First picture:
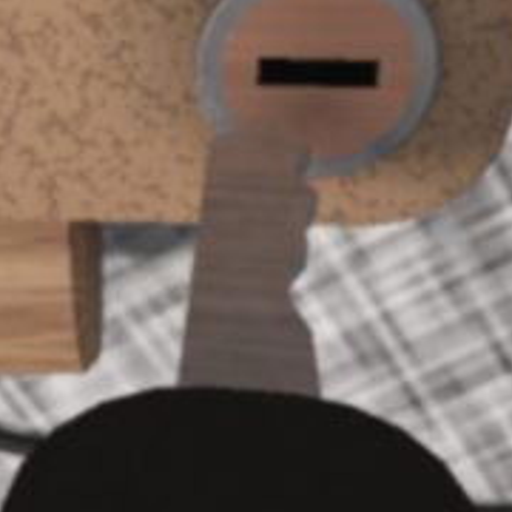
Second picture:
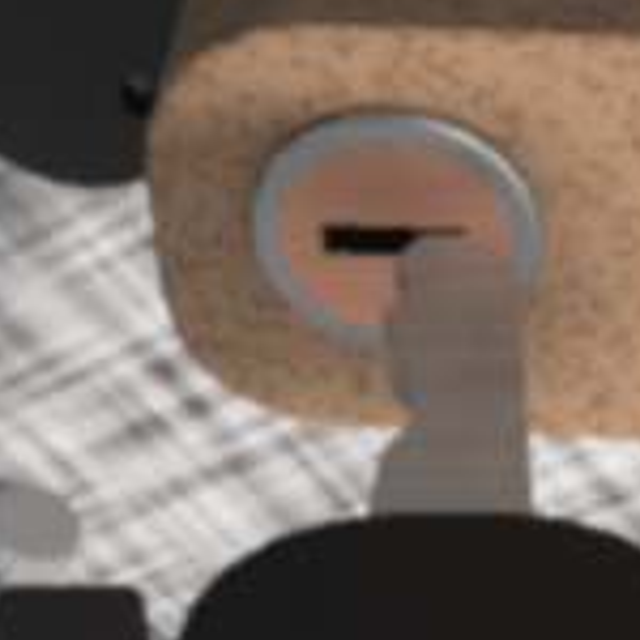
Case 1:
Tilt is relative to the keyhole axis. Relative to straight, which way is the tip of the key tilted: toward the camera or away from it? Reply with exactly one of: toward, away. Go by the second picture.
away
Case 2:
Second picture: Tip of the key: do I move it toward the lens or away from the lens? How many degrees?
Toward the lens, 8.7°
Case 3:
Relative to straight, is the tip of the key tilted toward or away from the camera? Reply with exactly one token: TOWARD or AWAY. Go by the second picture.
AWAY
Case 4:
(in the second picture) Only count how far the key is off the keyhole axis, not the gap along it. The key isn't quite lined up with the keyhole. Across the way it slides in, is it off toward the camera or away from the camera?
toward
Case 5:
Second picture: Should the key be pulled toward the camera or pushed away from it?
pushed
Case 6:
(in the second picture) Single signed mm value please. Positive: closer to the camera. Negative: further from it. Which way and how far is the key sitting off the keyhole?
3
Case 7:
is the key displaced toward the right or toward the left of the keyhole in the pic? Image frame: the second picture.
toward the right
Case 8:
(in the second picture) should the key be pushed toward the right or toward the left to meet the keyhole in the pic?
toward the left
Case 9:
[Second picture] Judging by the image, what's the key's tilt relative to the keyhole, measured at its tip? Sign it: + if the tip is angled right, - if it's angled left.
-4.1°
